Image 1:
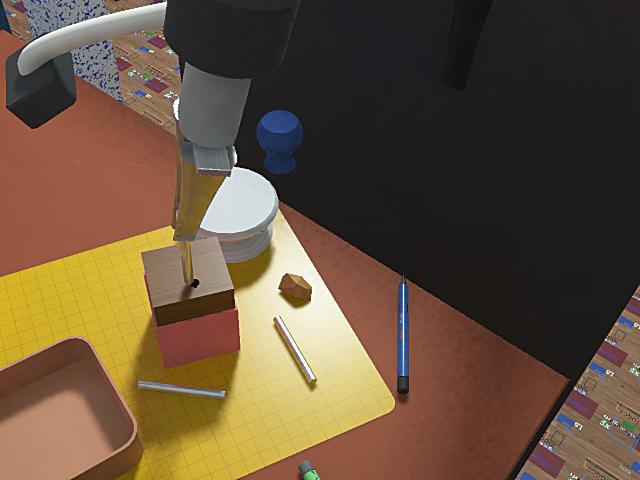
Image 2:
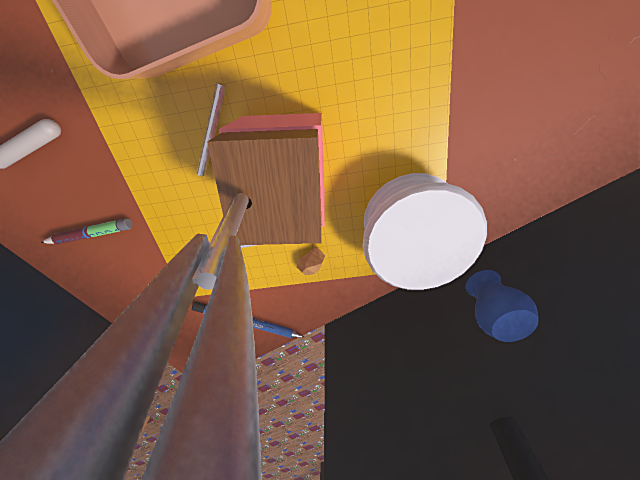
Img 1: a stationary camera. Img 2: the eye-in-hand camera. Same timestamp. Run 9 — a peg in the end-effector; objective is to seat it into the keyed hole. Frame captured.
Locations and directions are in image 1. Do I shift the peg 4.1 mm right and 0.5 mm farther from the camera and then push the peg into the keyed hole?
No. Tilt the peg's back end 4 deg closer to the camera, pivoting on its tip. Roll it 6 deg counterclockwise, as seen from its back end. Then make that move, and guide it straight in.
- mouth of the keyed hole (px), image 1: (194, 282)
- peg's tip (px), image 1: (188, 280)
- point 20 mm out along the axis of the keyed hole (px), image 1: (192, 267)
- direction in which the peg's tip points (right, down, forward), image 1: [-0.05, 0.71, 0.70]
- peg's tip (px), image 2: (241, 199)
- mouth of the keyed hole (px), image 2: (245, 202)
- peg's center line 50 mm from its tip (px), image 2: (222, 244)
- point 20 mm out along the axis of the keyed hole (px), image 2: (236, 216)
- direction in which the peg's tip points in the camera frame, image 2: [-0.06, -0.51, 0.86]
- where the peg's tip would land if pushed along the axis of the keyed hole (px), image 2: (243, 196)
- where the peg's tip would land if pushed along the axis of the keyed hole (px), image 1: (189, 284)
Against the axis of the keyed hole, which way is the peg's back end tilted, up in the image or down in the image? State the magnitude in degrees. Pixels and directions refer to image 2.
down, 1 deg
